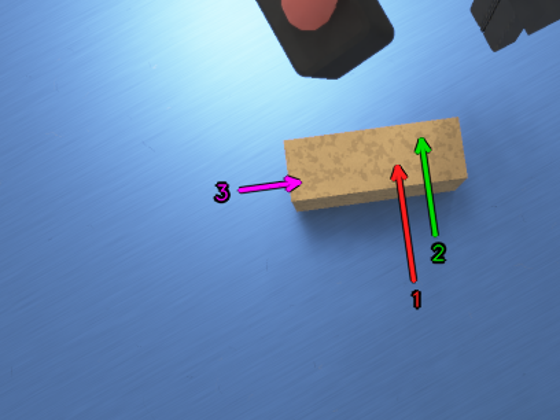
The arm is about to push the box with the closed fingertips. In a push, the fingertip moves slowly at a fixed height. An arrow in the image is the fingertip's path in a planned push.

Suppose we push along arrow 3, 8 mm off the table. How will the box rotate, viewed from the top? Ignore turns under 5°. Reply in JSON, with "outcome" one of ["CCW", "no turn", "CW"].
{"outcome": "no turn"}

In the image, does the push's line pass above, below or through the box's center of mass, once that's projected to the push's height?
Through it

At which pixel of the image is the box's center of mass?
[373, 166]

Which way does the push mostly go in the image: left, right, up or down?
right

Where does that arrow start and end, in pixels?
From [240, 190] to [298, 182]
